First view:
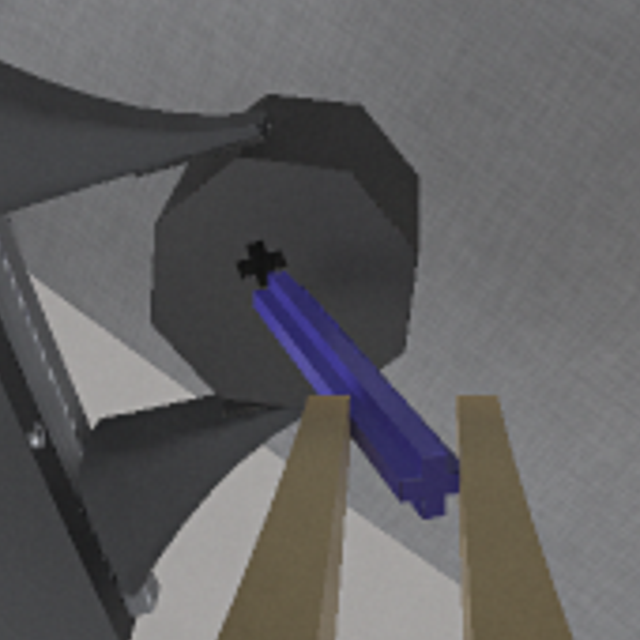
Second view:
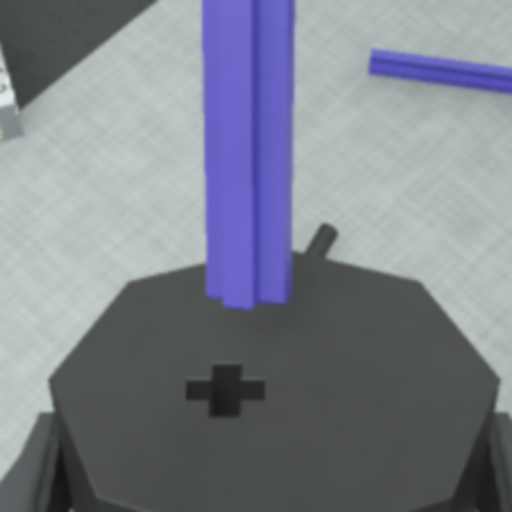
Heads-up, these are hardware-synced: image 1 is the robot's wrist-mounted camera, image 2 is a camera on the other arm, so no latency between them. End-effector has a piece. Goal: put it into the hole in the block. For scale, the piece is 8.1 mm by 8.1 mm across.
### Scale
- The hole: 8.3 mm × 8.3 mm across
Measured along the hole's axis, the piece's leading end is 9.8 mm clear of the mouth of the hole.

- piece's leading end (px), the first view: (278, 295)
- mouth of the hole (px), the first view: (261, 264)
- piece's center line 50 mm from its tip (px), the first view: (368, 406)
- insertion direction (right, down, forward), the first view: [0.00, -0.43, 0.90]
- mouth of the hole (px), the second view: (225, 389)
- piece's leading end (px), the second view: (249, 297)
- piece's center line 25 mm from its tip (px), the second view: (248, 36)
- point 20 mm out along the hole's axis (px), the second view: (218, 230)
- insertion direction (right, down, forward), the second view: [0.00, 0.69, 0.72]
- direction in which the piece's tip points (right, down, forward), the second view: [-0.01, 0.90, 0.44]
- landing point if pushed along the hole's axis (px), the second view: (250, 369)
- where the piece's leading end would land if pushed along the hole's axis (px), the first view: (283, 273)

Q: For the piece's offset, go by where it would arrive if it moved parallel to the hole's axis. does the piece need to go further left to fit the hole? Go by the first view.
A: yes

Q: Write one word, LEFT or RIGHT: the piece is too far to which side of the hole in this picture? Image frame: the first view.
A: RIGHT

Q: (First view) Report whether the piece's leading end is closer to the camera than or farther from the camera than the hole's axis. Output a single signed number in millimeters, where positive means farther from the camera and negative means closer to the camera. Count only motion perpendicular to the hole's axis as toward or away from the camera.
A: 0.5

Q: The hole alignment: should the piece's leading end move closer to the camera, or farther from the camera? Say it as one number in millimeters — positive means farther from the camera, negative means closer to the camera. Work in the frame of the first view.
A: -0.5

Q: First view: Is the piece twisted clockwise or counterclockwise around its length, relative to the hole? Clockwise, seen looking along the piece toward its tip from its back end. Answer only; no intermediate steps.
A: clockwise

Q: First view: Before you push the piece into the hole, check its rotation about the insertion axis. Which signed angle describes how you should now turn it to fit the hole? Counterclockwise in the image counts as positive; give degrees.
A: +15°

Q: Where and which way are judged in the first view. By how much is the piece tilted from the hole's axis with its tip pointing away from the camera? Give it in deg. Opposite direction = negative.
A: 11

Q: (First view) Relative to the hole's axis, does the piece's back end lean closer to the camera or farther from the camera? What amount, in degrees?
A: closer, 11°

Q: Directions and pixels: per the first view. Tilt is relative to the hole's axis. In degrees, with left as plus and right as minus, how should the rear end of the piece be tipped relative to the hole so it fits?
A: +17°

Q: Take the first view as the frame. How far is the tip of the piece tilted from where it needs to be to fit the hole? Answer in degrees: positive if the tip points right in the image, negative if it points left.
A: -17°

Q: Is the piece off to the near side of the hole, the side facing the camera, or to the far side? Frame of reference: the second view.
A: far

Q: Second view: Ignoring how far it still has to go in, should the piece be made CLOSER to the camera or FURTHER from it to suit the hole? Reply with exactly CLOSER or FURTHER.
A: CLOSER

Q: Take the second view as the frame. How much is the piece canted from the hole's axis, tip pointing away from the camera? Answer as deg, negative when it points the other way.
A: -20
